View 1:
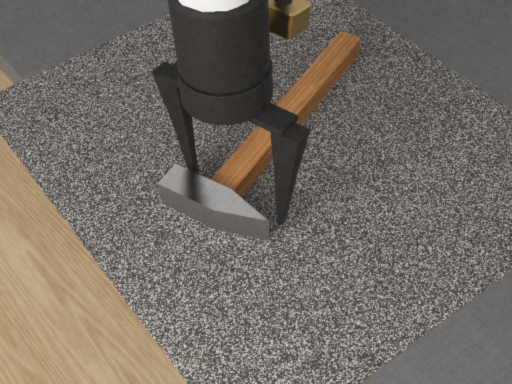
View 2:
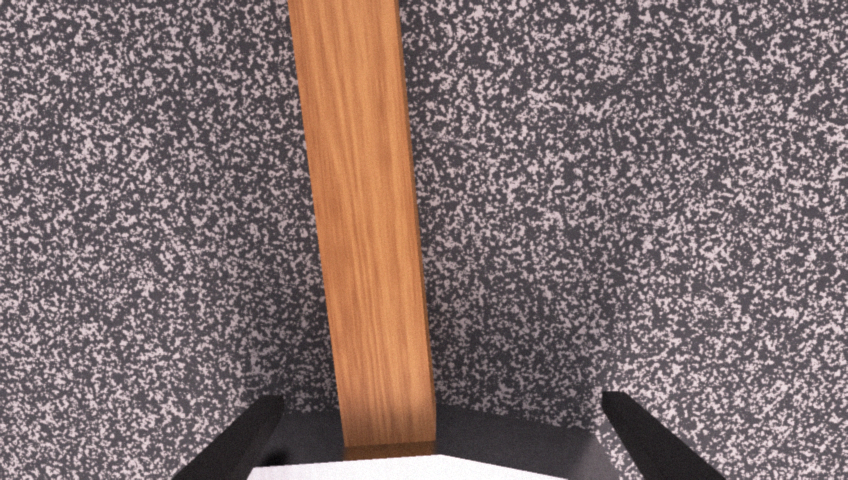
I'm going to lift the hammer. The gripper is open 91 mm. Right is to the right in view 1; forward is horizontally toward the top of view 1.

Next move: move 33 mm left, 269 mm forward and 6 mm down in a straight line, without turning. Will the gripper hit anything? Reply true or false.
true
